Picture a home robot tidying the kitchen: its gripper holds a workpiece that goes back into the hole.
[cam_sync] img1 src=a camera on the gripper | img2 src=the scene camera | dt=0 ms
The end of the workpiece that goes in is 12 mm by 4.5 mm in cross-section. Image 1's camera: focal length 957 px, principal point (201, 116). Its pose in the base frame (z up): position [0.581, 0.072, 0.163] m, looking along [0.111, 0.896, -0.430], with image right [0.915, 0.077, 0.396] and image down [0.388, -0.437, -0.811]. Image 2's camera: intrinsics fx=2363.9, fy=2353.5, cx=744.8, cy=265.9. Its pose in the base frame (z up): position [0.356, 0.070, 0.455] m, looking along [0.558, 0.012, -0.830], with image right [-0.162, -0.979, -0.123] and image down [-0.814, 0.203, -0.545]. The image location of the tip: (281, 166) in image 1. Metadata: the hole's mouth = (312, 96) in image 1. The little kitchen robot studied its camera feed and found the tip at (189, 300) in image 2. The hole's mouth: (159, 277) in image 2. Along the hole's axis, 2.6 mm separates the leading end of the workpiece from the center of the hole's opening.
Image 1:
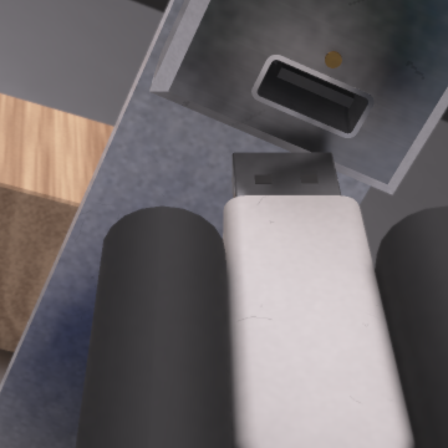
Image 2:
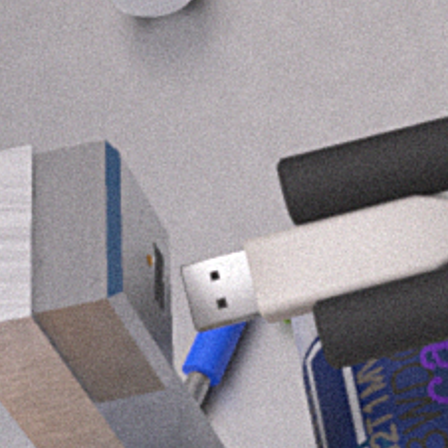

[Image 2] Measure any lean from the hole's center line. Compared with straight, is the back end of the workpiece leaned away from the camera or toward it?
Away from the camera
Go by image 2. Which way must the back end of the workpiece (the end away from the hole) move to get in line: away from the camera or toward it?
Toward it
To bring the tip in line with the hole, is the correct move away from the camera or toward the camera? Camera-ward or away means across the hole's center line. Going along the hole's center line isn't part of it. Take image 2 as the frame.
toward
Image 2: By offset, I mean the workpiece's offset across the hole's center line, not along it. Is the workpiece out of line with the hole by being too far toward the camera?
No
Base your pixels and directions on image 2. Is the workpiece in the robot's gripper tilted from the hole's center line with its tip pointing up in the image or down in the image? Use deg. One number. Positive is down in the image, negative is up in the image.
3.1
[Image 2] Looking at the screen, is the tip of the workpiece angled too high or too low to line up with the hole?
Too low
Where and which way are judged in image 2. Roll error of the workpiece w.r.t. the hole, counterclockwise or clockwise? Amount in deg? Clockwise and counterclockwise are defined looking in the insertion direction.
counterclockwise, 23.2°
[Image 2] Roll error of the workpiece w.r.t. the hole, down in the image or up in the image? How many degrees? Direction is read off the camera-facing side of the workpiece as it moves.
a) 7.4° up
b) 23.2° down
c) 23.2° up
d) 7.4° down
b
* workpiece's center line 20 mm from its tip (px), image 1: (296, 278)
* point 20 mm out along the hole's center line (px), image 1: (317, 180)
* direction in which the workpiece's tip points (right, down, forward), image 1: [0.00, -0.53, 0.85]
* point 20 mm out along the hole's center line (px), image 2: (269, 254)
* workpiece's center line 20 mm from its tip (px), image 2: (298, 271)
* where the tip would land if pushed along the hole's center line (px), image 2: (175, 303)
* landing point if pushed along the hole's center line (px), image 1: (281, 156)
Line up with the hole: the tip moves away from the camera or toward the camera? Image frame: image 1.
toward
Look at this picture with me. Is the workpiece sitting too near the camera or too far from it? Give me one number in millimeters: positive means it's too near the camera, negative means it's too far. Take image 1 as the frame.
-8.0 mm
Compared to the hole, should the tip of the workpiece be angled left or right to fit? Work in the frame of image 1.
Right.
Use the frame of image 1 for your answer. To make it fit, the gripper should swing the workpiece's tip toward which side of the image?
Right
